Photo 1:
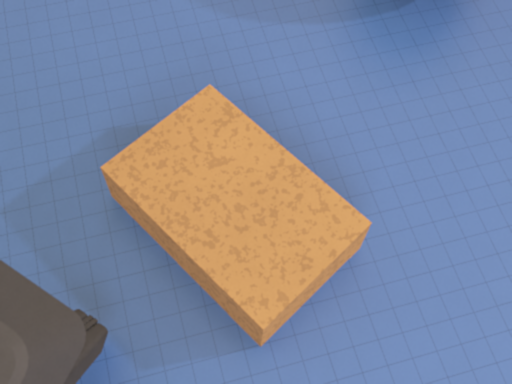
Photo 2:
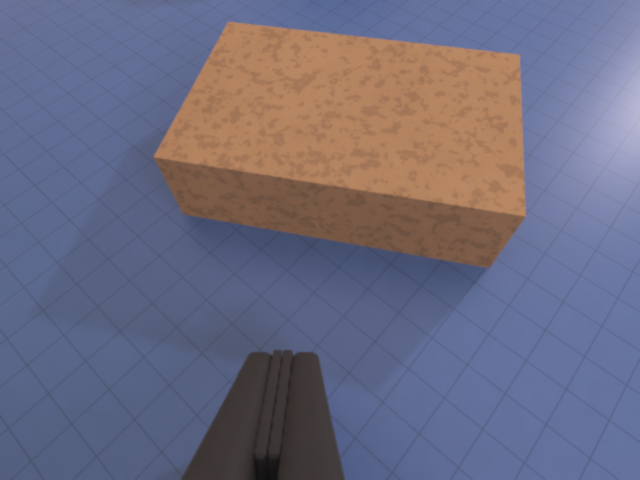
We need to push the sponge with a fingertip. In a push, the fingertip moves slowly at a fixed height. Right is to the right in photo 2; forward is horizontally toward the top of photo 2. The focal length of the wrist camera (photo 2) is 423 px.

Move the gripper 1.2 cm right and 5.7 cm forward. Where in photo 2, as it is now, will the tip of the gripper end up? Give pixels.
[332, 176]

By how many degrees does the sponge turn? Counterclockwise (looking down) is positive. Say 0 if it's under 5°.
0
